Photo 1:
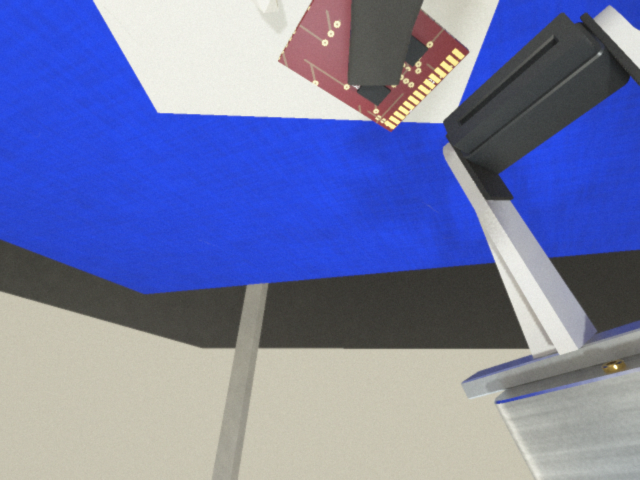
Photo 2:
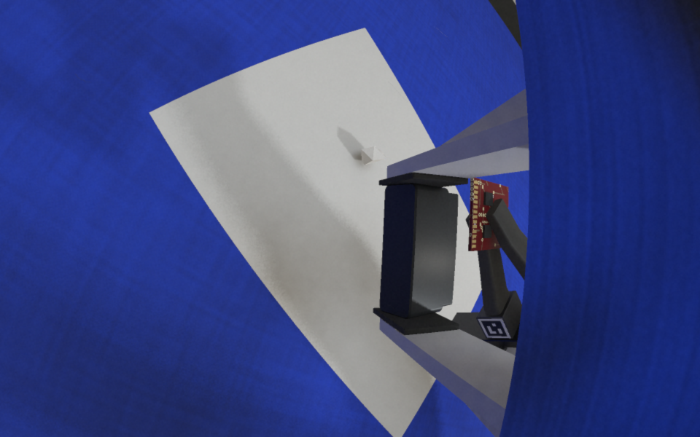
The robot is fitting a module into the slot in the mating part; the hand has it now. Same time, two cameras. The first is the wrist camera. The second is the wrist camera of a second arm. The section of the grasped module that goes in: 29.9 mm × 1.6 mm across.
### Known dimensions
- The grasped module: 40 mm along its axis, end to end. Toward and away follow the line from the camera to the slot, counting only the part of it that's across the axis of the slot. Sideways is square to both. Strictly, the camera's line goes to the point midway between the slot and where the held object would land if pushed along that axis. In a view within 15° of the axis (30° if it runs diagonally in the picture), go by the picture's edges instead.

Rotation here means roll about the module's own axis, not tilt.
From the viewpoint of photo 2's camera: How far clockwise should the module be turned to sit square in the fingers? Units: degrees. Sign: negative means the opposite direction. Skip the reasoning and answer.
-11
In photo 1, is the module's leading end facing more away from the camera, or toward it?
Away
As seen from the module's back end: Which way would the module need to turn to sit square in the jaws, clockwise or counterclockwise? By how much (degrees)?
Clockwise, 11°
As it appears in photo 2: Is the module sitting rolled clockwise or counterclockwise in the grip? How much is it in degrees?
Clockwise, 11°
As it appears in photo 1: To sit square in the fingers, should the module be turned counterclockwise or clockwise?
Clockwise
